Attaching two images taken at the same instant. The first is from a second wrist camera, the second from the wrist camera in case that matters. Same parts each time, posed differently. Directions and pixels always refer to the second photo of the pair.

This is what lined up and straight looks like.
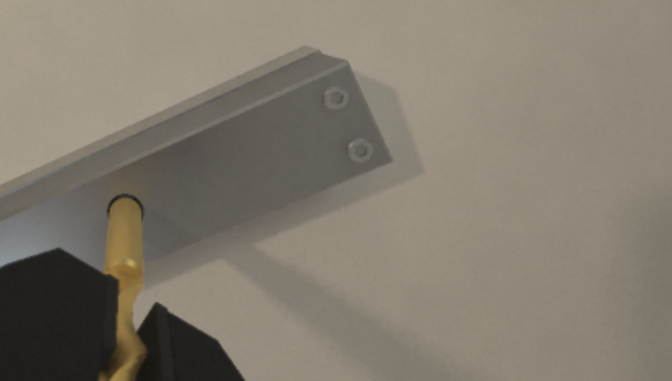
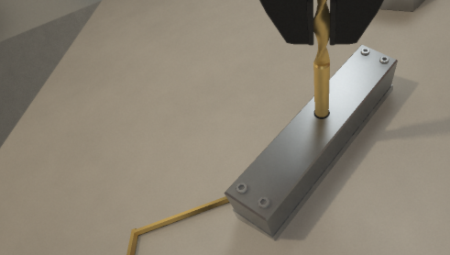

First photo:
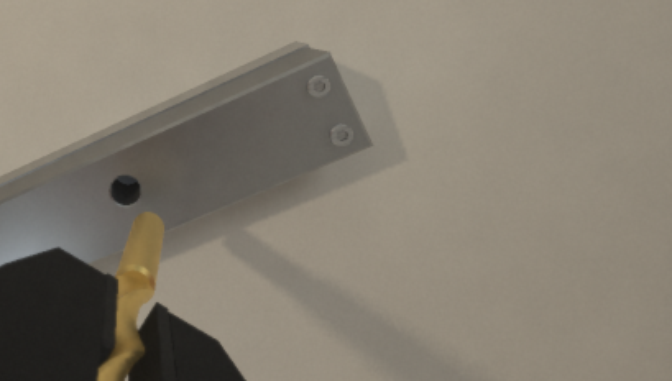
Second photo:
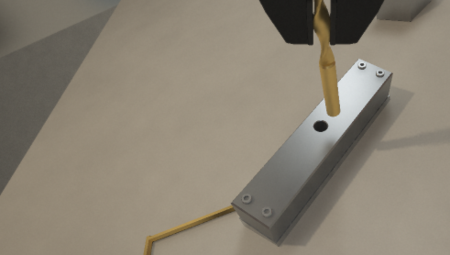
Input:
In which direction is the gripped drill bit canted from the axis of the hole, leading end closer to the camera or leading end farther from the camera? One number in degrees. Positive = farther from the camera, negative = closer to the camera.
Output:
0

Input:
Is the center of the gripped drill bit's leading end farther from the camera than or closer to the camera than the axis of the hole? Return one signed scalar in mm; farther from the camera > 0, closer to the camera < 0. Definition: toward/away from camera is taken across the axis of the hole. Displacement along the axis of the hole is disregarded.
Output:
-1
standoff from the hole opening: 11 mm
